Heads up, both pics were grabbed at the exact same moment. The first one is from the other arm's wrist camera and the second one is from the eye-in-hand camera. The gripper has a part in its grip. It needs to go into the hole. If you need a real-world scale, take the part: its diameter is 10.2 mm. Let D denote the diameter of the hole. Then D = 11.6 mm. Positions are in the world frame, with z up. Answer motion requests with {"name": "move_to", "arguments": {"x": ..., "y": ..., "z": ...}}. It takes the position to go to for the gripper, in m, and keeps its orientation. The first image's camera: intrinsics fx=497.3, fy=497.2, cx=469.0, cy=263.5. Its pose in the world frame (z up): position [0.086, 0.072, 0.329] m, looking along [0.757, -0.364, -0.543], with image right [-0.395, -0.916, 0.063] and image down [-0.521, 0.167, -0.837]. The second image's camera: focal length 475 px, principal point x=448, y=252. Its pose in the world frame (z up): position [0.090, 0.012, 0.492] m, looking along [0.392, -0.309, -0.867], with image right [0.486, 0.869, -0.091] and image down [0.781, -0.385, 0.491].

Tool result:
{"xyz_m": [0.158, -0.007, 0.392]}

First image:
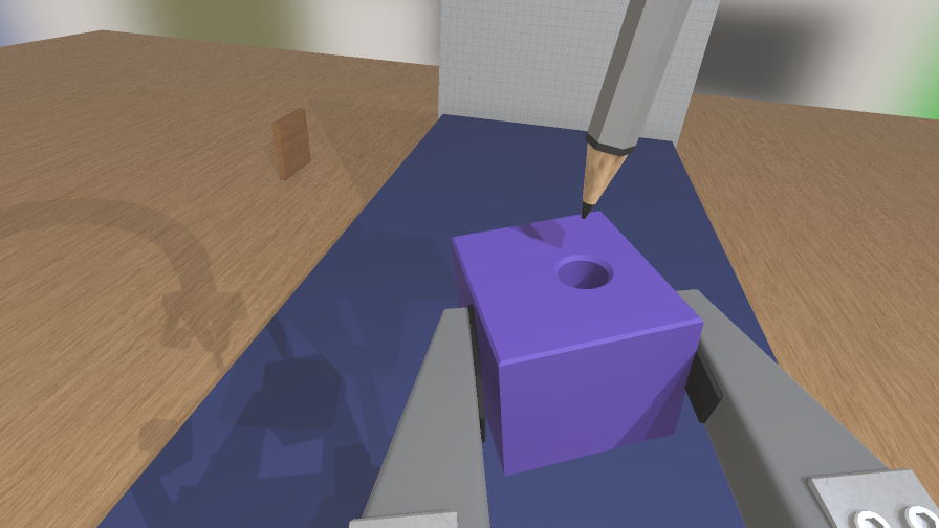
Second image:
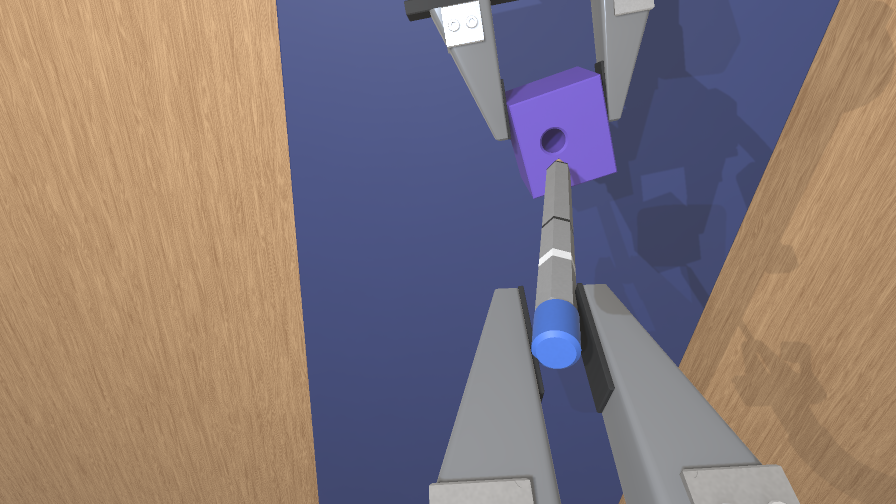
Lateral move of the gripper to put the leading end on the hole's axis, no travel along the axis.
{"name": "move_to", "arguments": {"x": 0.153, "y": -0.004, "z": 0.392}}
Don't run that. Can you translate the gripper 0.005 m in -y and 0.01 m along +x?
{"name": "move_to", "arguments": {"x": 0.168, "y": -0.012, "z": 0.392}}
